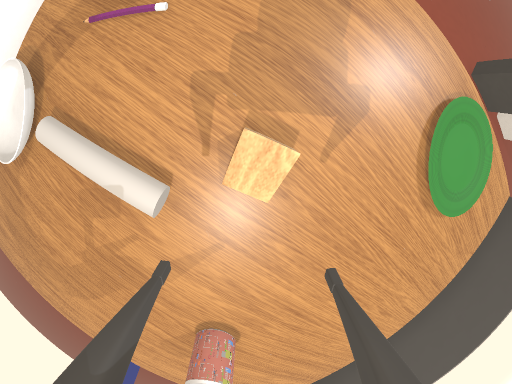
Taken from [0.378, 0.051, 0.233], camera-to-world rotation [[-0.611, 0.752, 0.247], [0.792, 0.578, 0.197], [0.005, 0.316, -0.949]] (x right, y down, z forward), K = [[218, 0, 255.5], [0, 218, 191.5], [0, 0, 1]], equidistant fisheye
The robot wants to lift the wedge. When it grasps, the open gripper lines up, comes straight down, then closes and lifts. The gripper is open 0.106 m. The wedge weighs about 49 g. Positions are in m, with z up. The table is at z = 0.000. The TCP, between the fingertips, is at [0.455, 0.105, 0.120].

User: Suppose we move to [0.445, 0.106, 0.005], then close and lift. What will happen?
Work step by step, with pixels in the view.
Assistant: Open fingertips: [210, 197] and [303, 202]
Their height above the table: 0.005 m
Way in: clear.
The fingers overlap it by 0.001 m from their tips.
They meet a corner or a slope.
That's too steep for friction to hold.
Answer: It slips out as the fingers close.

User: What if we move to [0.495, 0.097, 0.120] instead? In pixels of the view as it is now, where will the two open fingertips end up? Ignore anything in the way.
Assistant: [143, 288] and [279, 301]

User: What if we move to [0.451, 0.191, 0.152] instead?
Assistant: [275, 349] and [402, 330]

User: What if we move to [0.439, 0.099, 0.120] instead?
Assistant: [173, 245] and [336, 252]

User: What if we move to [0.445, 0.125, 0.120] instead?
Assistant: [202, 272] and [352, 274]
